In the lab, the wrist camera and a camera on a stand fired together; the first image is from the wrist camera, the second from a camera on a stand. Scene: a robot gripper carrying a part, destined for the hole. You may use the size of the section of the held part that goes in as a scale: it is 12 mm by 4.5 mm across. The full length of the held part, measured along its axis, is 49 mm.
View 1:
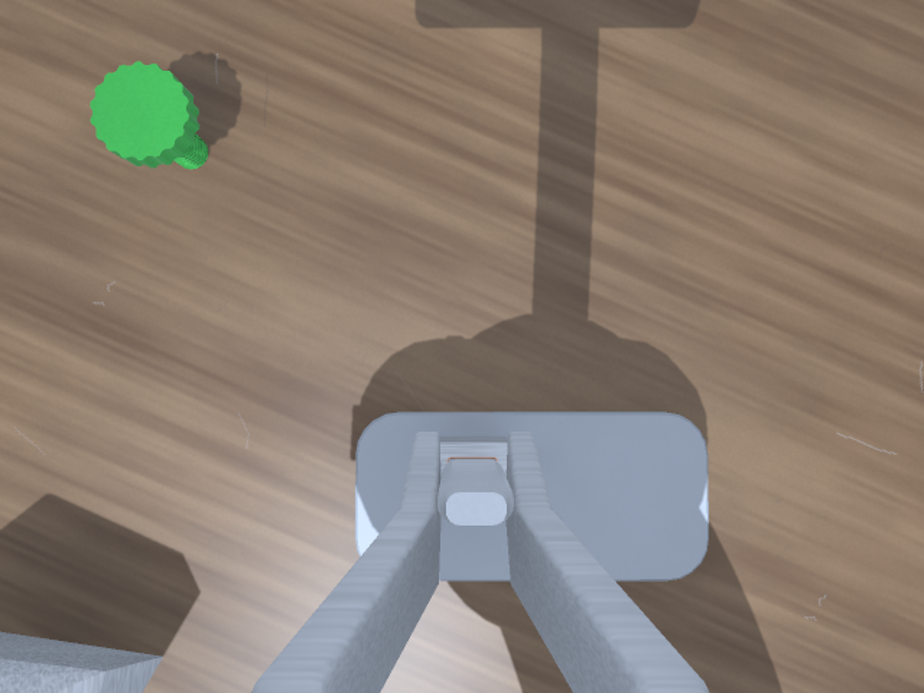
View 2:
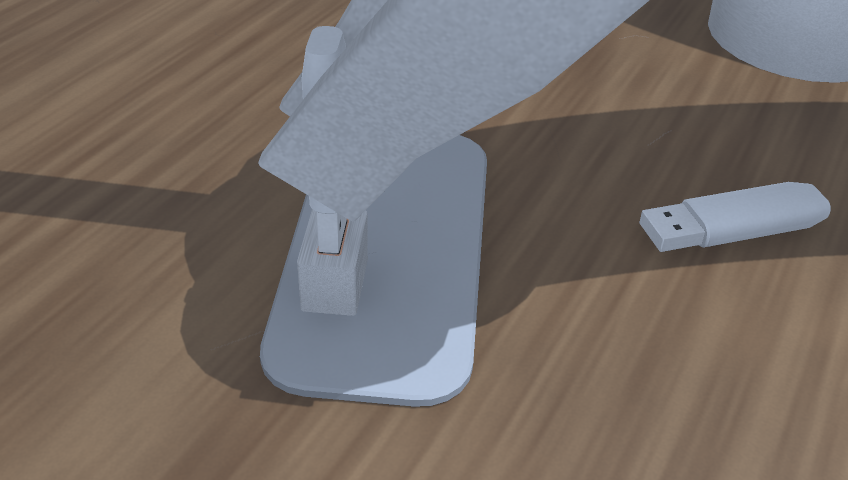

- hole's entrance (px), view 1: (472, 467)
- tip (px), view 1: (472, 467)
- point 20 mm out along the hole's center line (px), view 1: (474, 481)
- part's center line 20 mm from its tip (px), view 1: (473, 481)
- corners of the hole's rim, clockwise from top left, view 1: (448, 458), (496, 458), (496, 477), (448, 477)
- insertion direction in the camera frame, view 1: [0.00, 0.03, 1.00]
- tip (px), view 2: (332, 235)
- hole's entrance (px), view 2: (333, 236)
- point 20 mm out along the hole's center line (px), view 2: (330, 164)
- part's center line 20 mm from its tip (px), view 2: (329, 164)
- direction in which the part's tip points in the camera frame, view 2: [-0.04, 0.76, 0.65]
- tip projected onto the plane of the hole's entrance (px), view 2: (333, 236)
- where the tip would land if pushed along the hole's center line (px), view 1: (472, 467)
